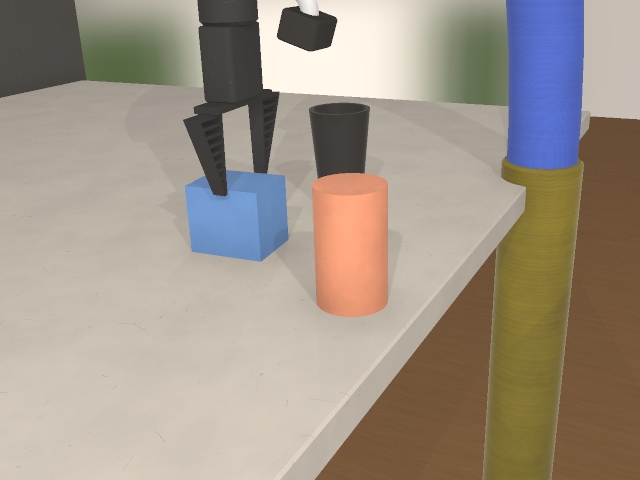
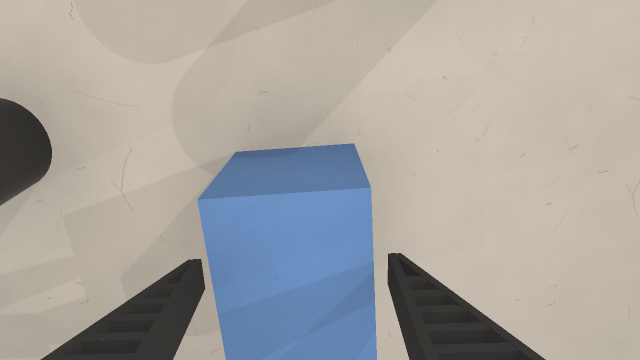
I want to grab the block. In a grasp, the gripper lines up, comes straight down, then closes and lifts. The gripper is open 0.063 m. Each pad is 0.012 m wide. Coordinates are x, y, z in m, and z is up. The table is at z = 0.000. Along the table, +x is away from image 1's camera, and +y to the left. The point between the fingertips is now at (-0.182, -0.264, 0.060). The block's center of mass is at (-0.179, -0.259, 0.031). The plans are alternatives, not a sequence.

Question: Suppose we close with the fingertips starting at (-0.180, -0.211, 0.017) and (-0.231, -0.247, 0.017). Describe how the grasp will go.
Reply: It slips out of the fingers as they lift.

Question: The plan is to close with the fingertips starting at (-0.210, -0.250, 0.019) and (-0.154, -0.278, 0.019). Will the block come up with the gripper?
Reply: Yes.

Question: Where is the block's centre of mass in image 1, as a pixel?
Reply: (238, 213)

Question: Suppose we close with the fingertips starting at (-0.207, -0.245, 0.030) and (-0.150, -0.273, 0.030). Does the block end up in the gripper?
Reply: Yes

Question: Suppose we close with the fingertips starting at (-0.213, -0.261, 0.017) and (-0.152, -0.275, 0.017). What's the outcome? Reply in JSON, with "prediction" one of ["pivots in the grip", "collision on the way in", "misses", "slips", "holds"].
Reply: {"prediction": "holds"}
